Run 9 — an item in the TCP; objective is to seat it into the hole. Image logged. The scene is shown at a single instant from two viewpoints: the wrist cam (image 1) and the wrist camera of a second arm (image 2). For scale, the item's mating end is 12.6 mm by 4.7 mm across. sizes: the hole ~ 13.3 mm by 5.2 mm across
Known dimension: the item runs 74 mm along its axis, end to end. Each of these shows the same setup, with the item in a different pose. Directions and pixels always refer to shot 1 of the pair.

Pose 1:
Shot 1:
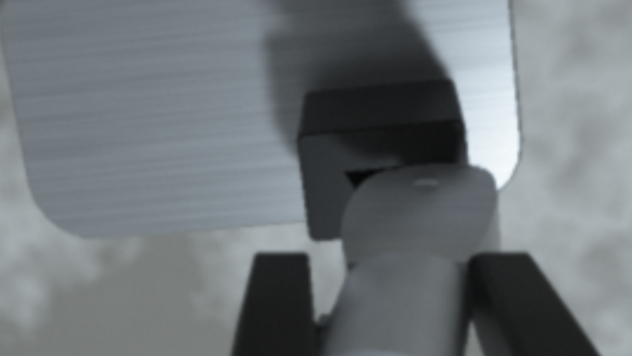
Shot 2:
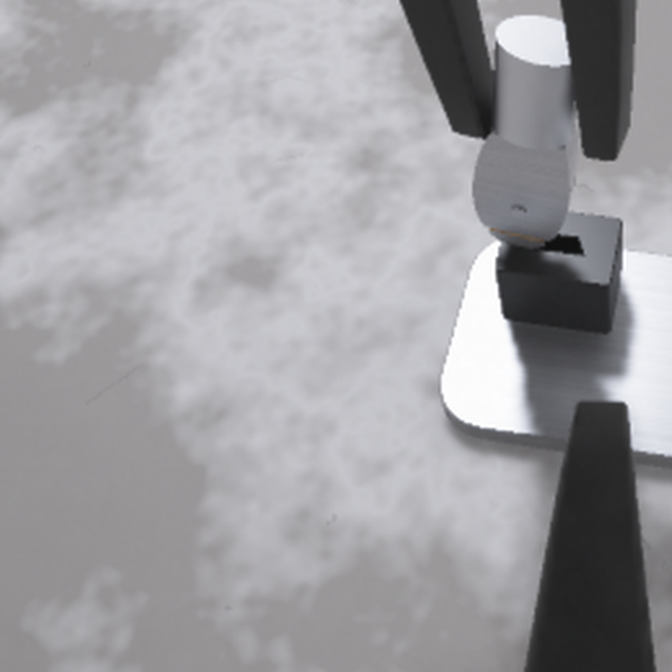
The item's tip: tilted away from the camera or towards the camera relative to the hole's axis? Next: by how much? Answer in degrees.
Away, 4.7 degrees

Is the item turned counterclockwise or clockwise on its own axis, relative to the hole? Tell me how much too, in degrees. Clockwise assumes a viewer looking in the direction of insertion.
Clockwise, 1.0 degrees

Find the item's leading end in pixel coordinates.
[443, 171]

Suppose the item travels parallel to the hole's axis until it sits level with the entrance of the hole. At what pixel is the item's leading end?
[442, 170]

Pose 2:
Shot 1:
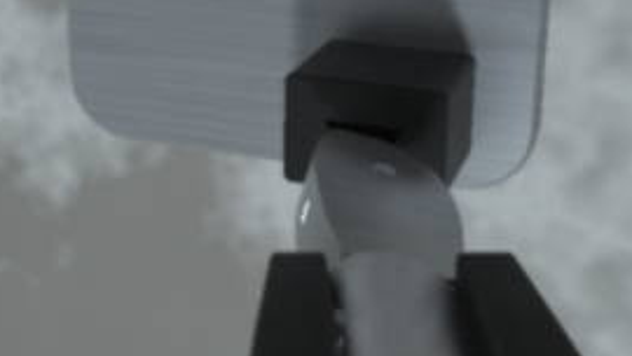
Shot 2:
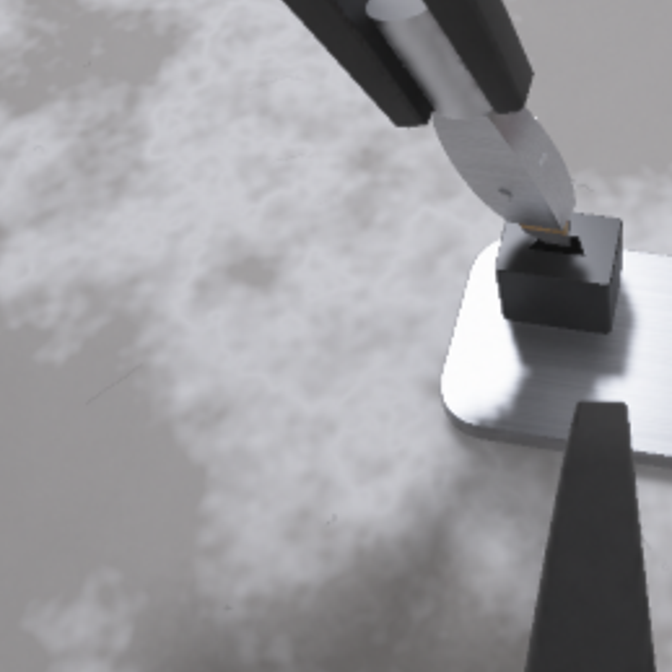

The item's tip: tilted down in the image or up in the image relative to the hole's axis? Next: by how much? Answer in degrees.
Up, 1.5 degrees

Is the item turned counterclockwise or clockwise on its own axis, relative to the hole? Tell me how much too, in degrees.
Clockwise, 15.2 degrees

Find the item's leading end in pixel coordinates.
[358, 142]

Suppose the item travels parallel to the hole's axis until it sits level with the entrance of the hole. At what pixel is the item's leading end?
[361, 139]

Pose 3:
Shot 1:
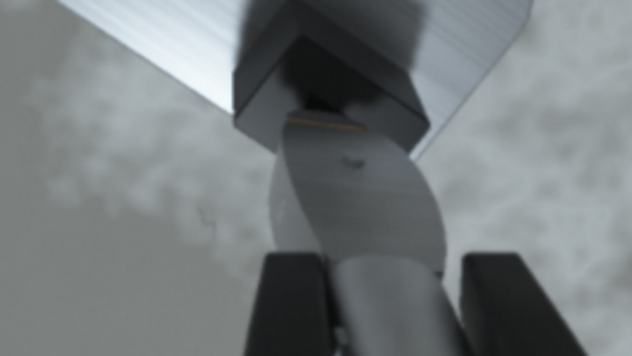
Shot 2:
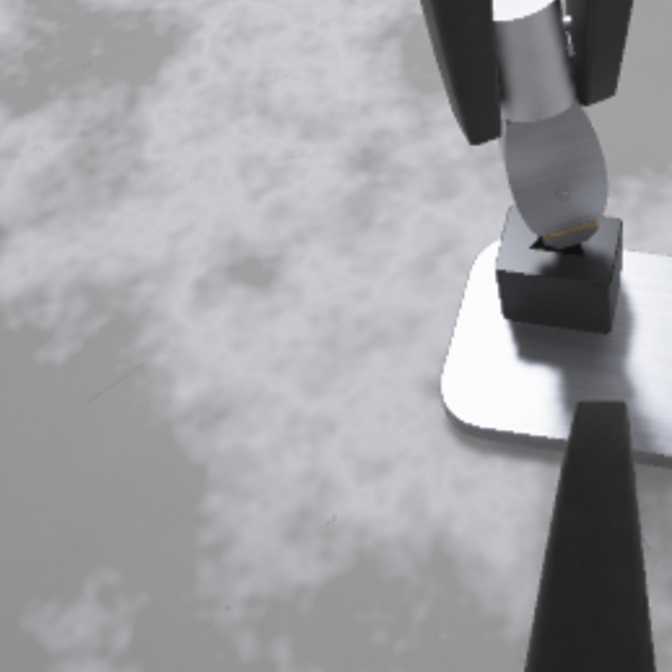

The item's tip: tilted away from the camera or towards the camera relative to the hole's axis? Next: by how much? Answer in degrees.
Towards, 4.9 degrees

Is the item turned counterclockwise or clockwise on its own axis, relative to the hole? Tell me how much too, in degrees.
Counterclockwise, 24.6 degrees

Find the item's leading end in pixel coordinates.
[317, 118]

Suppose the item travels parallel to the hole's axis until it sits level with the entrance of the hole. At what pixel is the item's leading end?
[316, 114]
